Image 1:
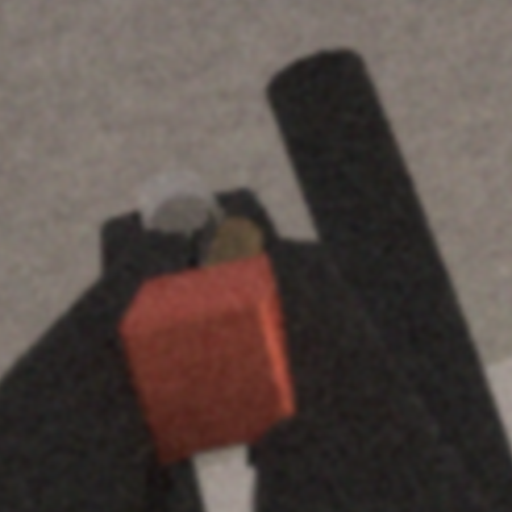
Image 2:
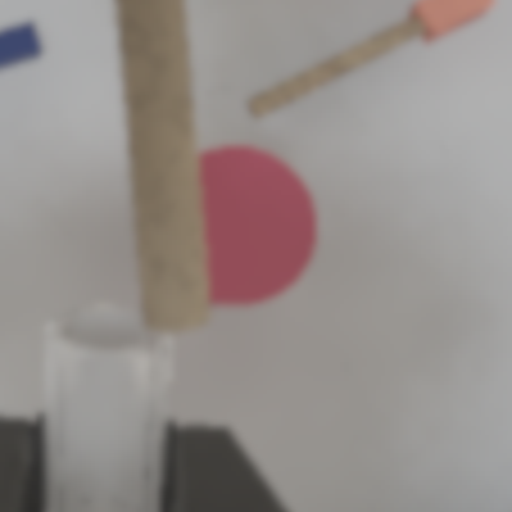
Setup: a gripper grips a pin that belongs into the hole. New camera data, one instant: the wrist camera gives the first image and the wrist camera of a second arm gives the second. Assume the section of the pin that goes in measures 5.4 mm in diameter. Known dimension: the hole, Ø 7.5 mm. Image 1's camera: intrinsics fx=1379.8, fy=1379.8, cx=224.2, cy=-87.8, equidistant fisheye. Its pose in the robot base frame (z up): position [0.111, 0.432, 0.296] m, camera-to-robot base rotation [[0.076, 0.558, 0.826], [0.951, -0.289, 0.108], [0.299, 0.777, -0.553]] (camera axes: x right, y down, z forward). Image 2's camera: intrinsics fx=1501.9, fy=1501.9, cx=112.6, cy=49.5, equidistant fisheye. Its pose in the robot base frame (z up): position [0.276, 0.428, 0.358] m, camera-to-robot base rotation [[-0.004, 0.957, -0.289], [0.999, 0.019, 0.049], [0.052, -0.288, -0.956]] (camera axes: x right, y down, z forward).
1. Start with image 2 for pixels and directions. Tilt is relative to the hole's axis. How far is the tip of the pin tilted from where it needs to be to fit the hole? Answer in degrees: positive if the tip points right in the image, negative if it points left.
+7°

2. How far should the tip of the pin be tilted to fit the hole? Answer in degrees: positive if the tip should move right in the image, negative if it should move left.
-7°

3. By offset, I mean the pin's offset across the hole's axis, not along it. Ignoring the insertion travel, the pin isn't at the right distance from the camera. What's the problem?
It's too close to the camera.

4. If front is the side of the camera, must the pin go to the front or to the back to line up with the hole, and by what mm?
To the back, 2 mm.
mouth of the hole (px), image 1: (188, 235)
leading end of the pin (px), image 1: (237, 240)
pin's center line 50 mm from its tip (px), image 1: (220, 326)
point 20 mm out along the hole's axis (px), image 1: (200, 262)
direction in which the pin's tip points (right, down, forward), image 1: [0.04, 0.10, 0.99]
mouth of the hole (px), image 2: (108, 329)
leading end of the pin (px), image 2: (176, 319)
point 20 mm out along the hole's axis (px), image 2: (116, 91)
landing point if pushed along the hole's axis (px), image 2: (175, 340)
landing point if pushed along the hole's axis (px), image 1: (236, 238)

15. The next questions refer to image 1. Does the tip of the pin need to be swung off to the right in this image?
No.

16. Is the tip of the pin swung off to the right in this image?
Yes.
